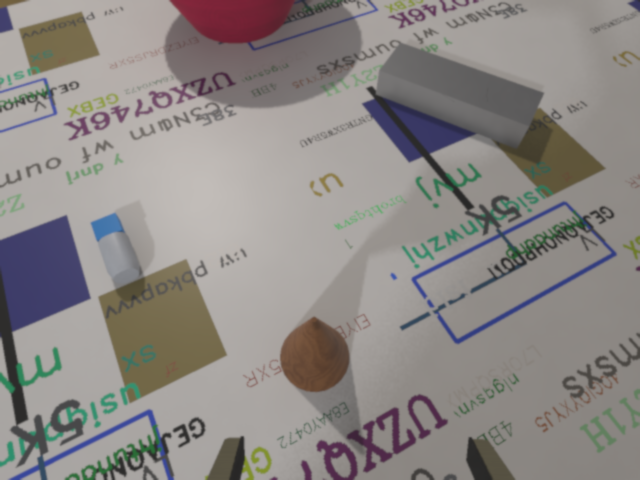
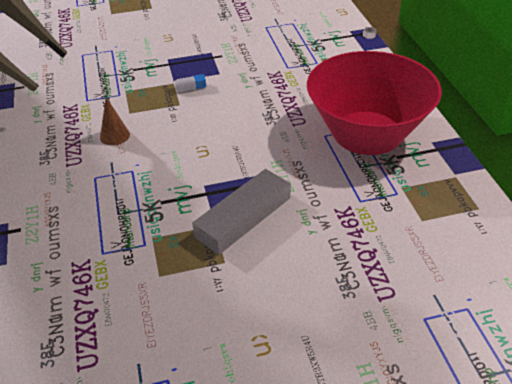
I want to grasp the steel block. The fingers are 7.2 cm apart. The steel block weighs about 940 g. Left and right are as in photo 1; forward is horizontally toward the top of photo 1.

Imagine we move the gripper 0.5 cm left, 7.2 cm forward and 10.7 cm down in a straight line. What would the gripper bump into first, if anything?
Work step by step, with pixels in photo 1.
Path of the gripper's tip: (355, 447) to (330, 336)
Height above the table: 10.4 cm to -0.3 cm
After 12.3 cm, a finger hits the table at (269, 345).
Answer: The table
